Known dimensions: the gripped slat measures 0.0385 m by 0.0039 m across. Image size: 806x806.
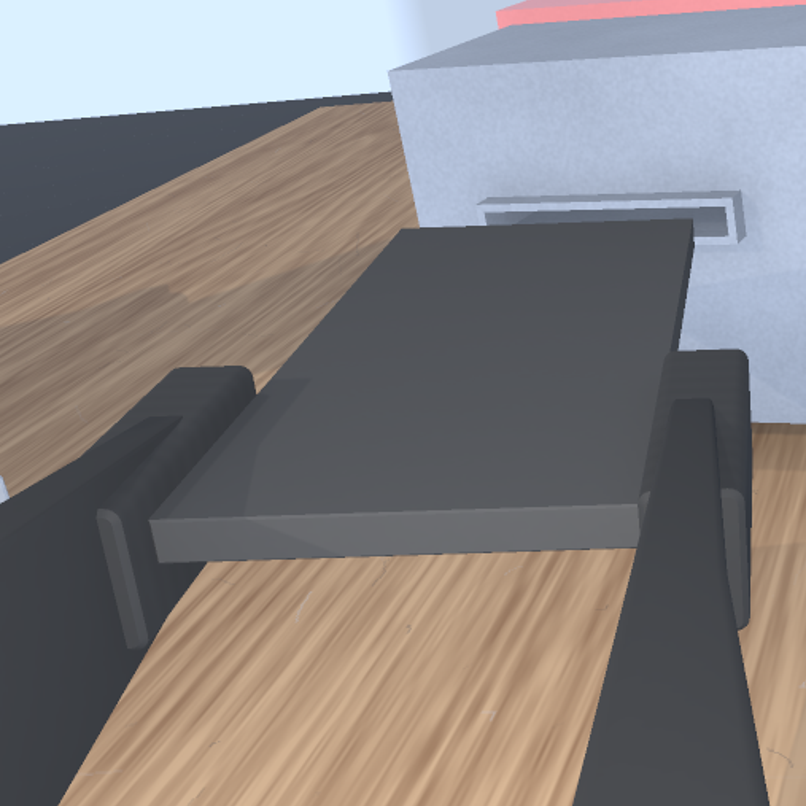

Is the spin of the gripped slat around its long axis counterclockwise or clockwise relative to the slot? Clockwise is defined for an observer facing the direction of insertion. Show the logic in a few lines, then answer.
Across its tip, its midline runs from (403, 242) to (693, 232)
Matched to the slot, that would run from (405, 252) to (692, 221)
So it's rolled about 4° clockwise
Answer: Clockwise

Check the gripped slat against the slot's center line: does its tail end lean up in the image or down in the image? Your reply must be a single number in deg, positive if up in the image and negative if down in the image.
2

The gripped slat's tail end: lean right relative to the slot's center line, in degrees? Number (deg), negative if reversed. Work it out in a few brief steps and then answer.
Tip at (548, 237)
50 mm back along its center line: (479, 373)
If it were straight, that would be at (339, 382)
The difference has a component of 132.1 px right
At about 8.85 px/mm, that's 132.1 / 8.85 = 14.9 mm
Its tail end leans asin(14.9 / 50) = 17° that way, so its tip points left
Answer: 17

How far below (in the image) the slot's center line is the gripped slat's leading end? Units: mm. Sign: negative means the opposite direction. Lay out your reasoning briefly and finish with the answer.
Tip at (548, 237), slot at (603, 224)
Gap along the axis ≈ 23.6 mm
Pushed straight in, it lands at (617, 189)
Its miss has a component of 36.2 px up in the image
Scale that way ≈ 6.55 px/mm
Offset = 36.2 / 6.55 = 5.5 mm
Answer: -5.5

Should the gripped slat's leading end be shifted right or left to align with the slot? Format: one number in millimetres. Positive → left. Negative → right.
2.5
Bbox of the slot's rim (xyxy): [484, 206, 728, 240]
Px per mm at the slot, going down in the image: 6.5
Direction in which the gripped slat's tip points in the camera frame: [0.00, -0.38, 0.92]
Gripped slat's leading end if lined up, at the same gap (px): (534, 274)
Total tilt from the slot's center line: 18°
